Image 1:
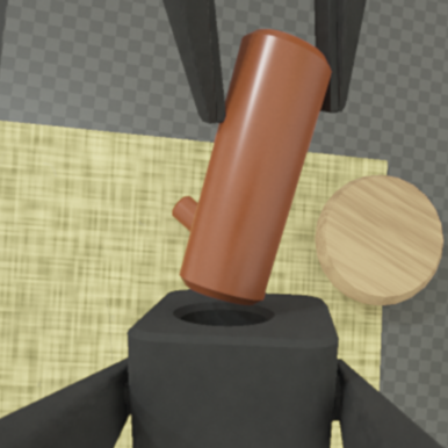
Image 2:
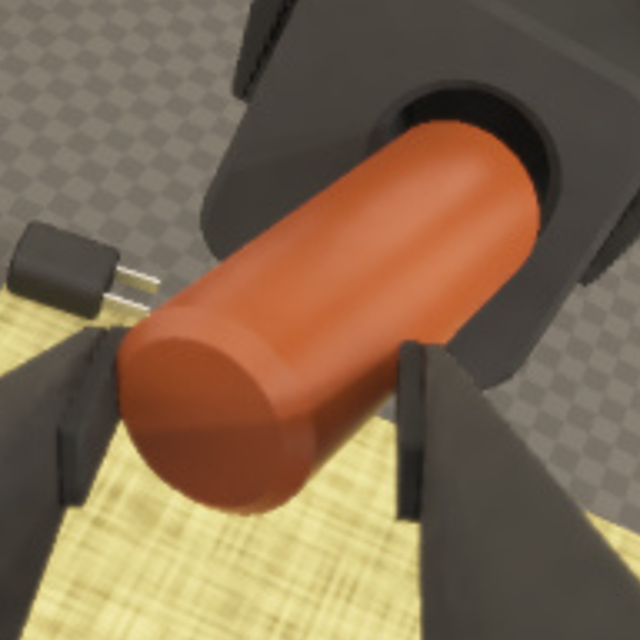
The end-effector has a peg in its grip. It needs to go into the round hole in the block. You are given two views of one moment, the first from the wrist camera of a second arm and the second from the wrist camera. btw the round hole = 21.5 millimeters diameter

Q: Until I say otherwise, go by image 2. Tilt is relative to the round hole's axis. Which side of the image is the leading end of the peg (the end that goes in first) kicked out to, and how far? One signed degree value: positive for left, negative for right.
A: -15°
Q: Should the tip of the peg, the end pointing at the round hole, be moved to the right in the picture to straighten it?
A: No
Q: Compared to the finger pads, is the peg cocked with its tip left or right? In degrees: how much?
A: Right, 26°
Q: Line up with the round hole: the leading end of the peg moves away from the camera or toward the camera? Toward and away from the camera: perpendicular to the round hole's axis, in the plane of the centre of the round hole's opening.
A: Toward
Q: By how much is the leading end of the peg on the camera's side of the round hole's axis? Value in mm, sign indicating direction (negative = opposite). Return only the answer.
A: -1.0
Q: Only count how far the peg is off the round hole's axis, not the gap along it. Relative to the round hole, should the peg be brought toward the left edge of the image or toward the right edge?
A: It should be brought toward the left edge.
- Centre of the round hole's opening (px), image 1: [224, 313]
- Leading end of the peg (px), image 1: [219, 294]
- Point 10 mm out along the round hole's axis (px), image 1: [225, 272]
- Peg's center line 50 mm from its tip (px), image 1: [278, 85]
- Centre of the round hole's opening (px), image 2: [461, 175]
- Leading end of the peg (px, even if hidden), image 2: [462, 200]
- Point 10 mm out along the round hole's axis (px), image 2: [448, 208]
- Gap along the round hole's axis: 4.5 mm
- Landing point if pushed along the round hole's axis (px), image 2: [468, 185]
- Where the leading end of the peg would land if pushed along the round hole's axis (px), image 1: [219, 312]
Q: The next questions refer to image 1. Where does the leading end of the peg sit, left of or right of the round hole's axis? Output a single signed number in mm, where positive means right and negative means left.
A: -1.2
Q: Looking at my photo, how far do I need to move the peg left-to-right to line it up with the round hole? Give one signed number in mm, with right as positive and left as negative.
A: +1.2 mm
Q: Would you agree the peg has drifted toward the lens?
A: No
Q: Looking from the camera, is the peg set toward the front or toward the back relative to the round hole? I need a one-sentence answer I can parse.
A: It is set toward the back.
